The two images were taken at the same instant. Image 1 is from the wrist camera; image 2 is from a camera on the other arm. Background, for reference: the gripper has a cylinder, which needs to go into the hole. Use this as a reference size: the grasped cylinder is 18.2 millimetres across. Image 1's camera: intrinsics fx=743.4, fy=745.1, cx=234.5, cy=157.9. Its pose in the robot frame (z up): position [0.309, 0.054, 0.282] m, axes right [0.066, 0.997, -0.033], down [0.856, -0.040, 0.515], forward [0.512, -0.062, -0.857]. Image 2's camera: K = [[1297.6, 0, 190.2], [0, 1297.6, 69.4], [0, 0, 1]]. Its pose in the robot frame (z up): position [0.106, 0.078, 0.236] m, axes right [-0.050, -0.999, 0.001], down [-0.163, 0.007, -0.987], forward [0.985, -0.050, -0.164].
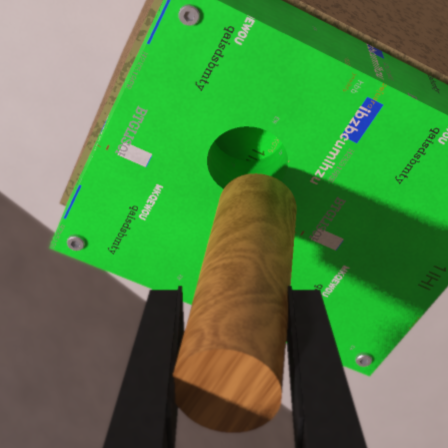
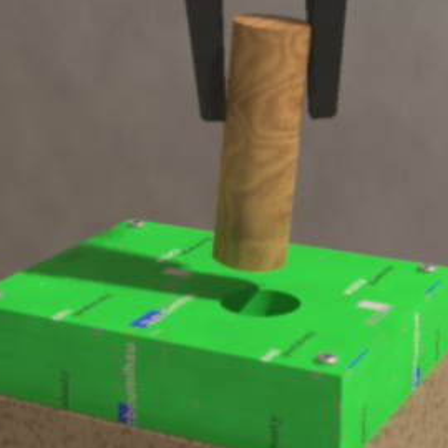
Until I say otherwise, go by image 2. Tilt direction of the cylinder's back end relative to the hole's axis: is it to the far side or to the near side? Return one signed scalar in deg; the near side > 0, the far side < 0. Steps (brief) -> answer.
If it were straight, the cylinder would be seen about 72° from end-on
It's seen about 69° from end-on
Its back end leans 72 - 69 = 3° to the near side, so its tip points to the far side
=> 3
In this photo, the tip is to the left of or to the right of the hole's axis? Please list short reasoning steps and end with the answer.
Tip at (249, 257), hole at (260, 302)
Gap along the axis ≈ 8.9 mm
Pushed straight in, it lands at (248, 292)
Its miss has a component of 11.7 px left
Scale that way ≈ 4.15 px/mm
Offset = 11.7 / 4.15 = 2.8 mm
=> left
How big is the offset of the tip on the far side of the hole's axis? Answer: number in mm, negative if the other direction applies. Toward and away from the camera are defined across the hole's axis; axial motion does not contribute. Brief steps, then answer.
Image 2: tip at (249, 257), hole at (260, 302)
Image 1: tip at (257, 208), hole at (247, 162)
Let g be the gap along the axis, d the offset away from image 2's camera, and s the offset to the right in image 2
s ≈ -2.8 mm
In image 2 it looks 10.7 mm out along the axis: 0.94 g + 0.33 d = 10.7
In image 1 it looks 10.6 mm out along the axis: 0.52 g + 0.85 d - 0.01 s = 10.6
Solving: g = 8.9 mm, d = 7.0 mm
=> 7.0
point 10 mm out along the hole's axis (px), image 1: (246, 185)
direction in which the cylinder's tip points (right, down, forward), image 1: [0.11, -0.45, 0.88]
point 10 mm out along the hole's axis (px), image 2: (260, 262)
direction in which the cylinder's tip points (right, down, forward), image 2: [-0.08, 0.97, 0.23]
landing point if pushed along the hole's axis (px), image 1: (257, 187)
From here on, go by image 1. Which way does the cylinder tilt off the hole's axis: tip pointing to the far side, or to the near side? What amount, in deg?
far side, 4°
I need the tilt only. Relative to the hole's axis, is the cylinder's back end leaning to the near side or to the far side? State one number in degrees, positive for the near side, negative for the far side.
4
